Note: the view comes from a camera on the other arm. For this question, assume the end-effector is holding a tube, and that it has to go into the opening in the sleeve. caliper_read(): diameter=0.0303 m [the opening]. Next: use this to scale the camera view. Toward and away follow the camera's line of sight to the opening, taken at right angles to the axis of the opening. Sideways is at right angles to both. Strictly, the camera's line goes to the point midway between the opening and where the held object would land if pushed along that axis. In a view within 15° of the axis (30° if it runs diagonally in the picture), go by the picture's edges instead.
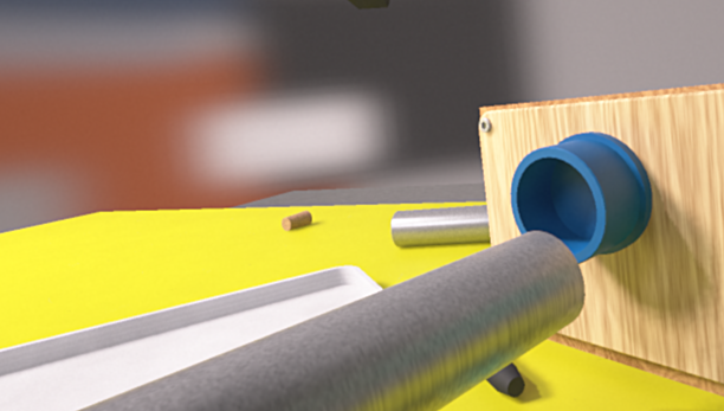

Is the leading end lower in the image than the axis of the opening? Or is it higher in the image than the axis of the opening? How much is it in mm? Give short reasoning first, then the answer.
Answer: Leading end at (544, 278), opening at (553, 206)
Gap along the axis ≈ 18.7 mm
Pushed straight in, it lands at (584, 257)
Its miss has a component of 59.3 px down in the image
Scale that way ≈ 3.48 px/mm
Offset = 59.3 / 3.48 = 17.0 mm
Answer: Lower, 17.0 mm

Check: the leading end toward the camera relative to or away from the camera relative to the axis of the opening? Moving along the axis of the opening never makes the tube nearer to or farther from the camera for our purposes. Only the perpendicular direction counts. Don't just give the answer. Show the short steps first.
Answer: Leading end at (544, 278), opening at (553, 206)
Gap along the axis ≈ 18.7 mm
Pushed straight in, it lands at (584, 257)
Its miss has a component of 7.5 px toward the camera
Scale that way ≈ 2.6 px/mm
Offset = 7.5 / 2.6 = 2.9 mm
Answer: Toward

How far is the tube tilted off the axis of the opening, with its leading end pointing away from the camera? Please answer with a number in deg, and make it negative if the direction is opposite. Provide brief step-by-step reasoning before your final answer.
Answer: If it were straight, the tube would be seen about 44° from end-on
It's seen about 44° from end-on
Its rear end leans 44 - 44 = 0°
Answer: 0
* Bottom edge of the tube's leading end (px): (564, 325)
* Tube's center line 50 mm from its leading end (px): (382, 362)
